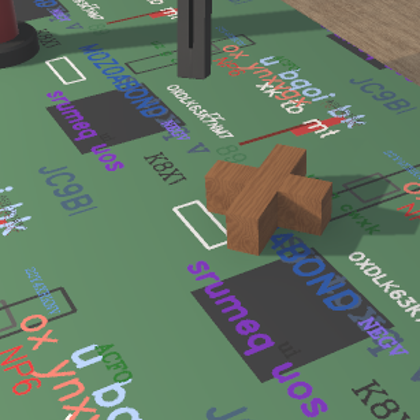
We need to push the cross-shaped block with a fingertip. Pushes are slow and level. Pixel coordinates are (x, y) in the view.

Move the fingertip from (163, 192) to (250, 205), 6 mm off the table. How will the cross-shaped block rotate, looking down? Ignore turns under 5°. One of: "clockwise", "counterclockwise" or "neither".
neither
